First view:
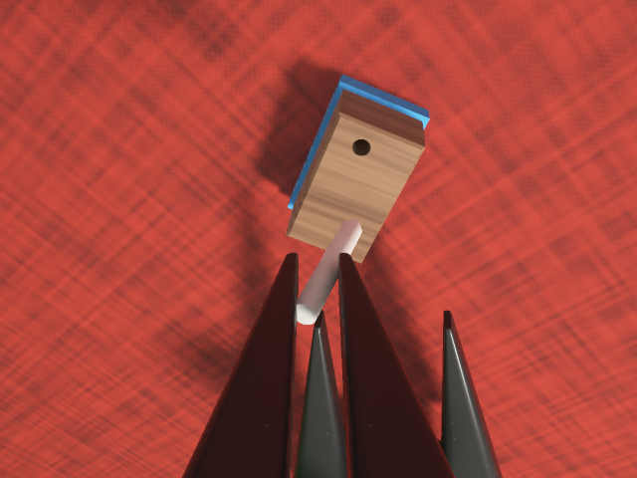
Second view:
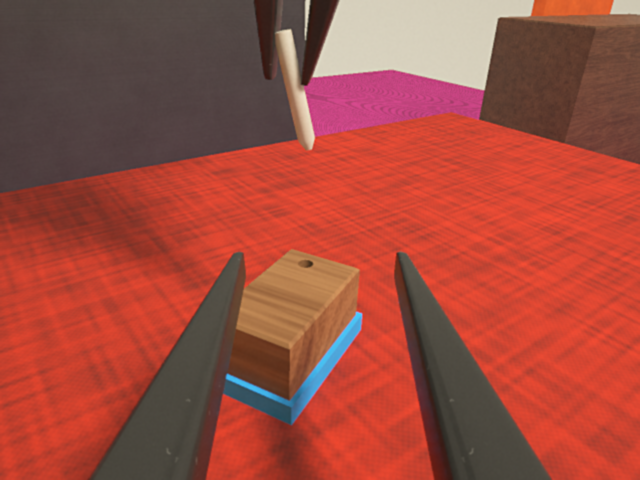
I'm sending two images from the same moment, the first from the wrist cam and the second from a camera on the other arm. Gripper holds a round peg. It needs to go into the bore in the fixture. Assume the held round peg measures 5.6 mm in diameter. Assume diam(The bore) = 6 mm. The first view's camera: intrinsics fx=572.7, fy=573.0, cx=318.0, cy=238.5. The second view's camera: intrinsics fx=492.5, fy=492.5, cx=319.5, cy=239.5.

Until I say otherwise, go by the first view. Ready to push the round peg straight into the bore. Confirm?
No. Swing the round peg's tail end 14 degrees to the right, pivoting on its tip. Then guide it straight in.
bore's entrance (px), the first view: (361, 147)
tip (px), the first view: (355, 222)
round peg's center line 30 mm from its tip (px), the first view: (315, 293)
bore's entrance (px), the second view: (305, 263)
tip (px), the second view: (308, 149)
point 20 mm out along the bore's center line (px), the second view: (306, 216)
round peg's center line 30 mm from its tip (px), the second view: (287, 56)
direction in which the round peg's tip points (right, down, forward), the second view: [0.21, 0.87, 0.45]
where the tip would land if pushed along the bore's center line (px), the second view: (305, 263)
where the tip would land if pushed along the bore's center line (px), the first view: (361, 147)
